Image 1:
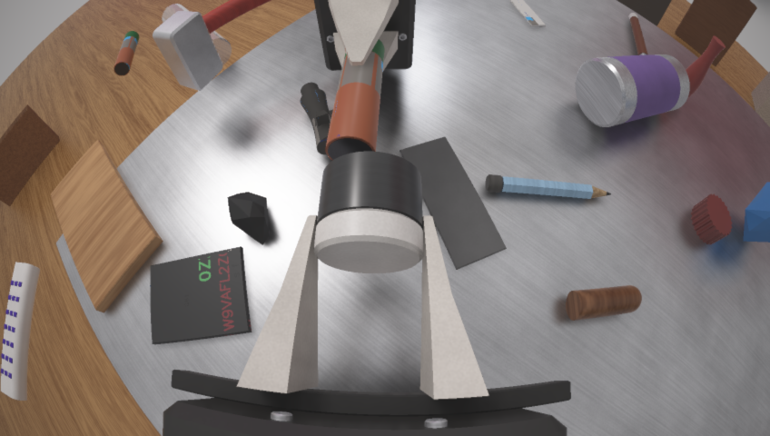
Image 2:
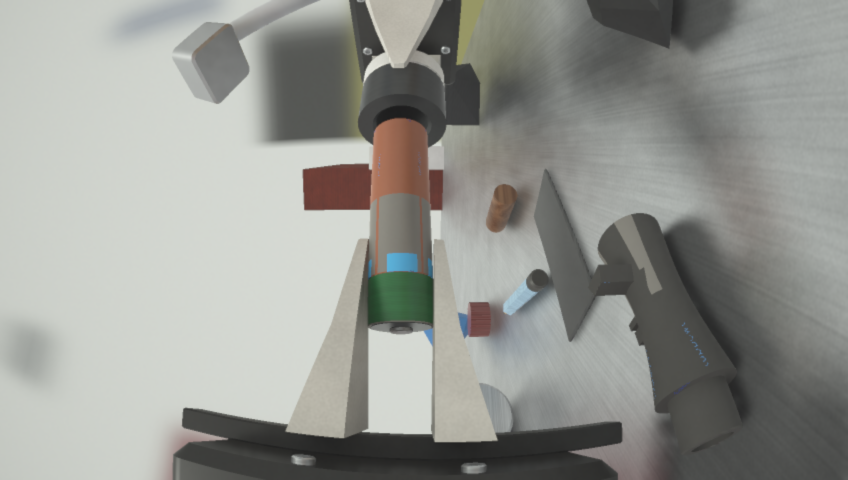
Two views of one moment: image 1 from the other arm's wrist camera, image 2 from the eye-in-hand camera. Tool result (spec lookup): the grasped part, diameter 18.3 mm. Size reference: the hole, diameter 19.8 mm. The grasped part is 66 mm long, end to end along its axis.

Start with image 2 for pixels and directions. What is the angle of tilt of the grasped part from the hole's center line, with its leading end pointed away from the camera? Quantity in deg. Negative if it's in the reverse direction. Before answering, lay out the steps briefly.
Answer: Leading end at (400, 135)
50 mm back along its center line: (400, 275)
If it were straight, that would be at (395, 273)
The difference has a component of 1.5 px farther from the camera
At about 1.18 px/mm, that's 1.5 / 1.18 = 1.3 mm
Its tail end leans asin(1.3 / 50) = 1° that way, so its leading end points closer to the camera
Answer: -1
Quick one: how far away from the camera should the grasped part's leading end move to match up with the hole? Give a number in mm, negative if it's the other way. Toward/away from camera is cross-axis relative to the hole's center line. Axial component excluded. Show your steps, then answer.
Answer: Image 2: leading end at (400, 135), hole at (402, 125)
Image 1: leading end at (350, 153), hole at (371, 180)
Let g be the gap along the axis, d the offset away from image 2's camera, and s the offset to the right in image 2
s ≈ -0.4 mm
In image 2 it looks 3.2 mm out along the axis: 0.74 g + 0.67 d = 3.2
In image 1 it looks -8.2 mm across the axis (right is positive): 0.99 d + 0.15 s = -8.2
Solving: g = 11.8 mm, d = -8.2 mm
Answer: 8.2
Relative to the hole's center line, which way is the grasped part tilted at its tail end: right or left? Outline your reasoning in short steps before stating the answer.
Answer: Leading end at (400, 135)
50 mm back along its center line: (400, 275)
If it were straight, that would be at (395, 273)
The difference has a component of 5.3 px right
At about 3.57 px/mm, that's 5.3 / 3.57 = 1.5 mm
Its tail end leans asin(1.5 / 50) = 2° that way, so its leading end points left
Answer: right
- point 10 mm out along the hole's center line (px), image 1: (372, 156)
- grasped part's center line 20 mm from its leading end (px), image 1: (355, 113)
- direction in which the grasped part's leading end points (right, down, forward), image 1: [-0.05, 0.89, -0.45]
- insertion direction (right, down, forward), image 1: [-0.02, 0.90, -0.43]
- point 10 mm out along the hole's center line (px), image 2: (401, 146)
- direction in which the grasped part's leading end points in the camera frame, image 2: [-0.03, -0.92, 0.40]
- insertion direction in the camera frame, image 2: [0.00, -0.91, 0.42]
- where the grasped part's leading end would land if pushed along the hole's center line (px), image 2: (401, 110)
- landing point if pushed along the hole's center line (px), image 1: (347, 180)
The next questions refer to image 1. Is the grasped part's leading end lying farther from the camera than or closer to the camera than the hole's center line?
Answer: farther
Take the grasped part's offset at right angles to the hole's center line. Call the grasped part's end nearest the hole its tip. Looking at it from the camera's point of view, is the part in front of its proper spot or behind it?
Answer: behind
